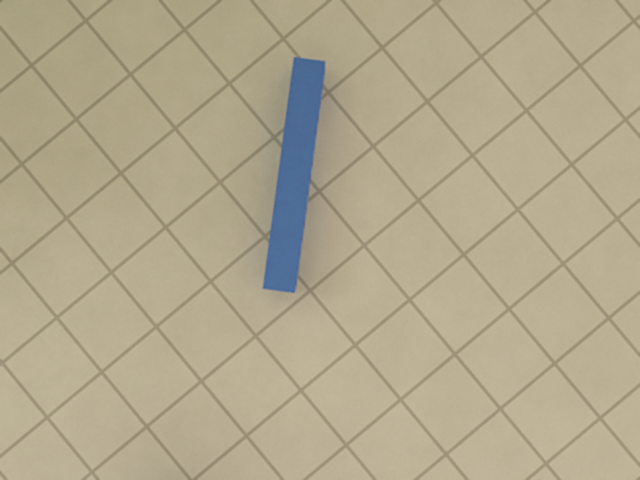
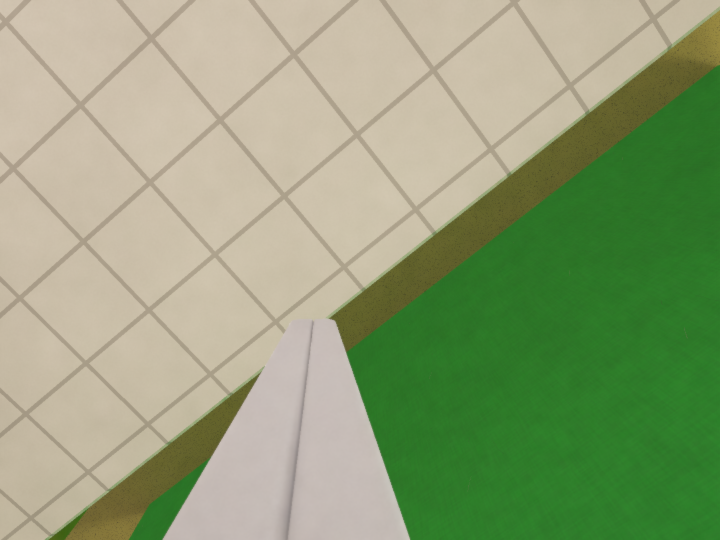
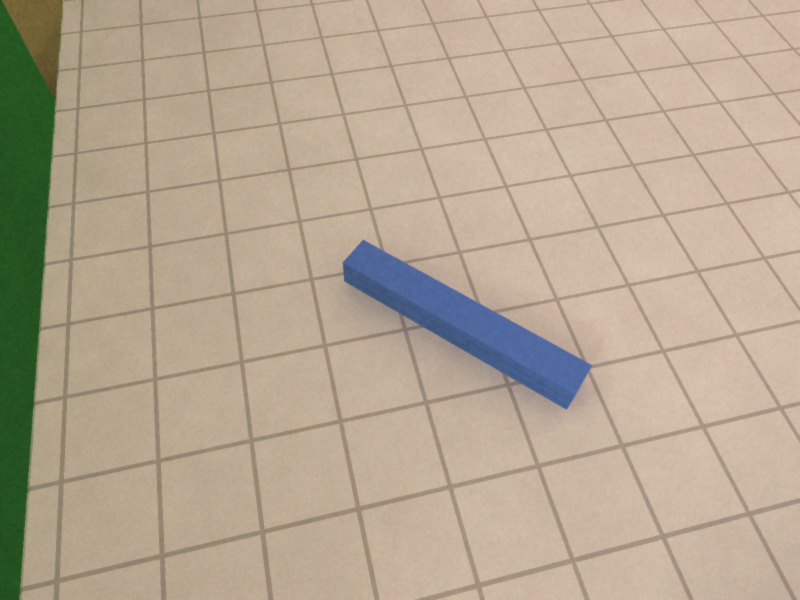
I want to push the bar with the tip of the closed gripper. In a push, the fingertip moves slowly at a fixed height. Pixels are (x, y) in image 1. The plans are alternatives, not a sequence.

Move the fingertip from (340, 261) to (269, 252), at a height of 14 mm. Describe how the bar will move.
It slides, and turns clockwise by about 20° (seen from above).

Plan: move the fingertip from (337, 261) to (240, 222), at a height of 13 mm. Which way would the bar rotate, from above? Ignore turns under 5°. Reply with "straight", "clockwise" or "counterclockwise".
clockwise

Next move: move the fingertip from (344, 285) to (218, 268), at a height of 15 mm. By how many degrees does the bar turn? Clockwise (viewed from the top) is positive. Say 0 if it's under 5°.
33

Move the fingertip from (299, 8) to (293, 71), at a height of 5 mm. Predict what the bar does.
It slides along with almost no turn.

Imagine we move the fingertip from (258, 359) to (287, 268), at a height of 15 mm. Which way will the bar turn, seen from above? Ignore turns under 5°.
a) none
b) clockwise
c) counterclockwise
a

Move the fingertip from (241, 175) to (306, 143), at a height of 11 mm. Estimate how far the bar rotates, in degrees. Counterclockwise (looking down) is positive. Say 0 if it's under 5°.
-16

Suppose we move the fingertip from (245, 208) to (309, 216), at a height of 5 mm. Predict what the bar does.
It slides, and turns counterclockwise by about 25° (seen from above).

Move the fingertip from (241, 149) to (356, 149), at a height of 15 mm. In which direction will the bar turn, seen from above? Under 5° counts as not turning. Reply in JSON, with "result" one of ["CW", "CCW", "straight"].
{"result": "CW"}

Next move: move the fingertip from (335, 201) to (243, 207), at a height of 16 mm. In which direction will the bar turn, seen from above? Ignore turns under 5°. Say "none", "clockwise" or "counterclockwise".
clockwise
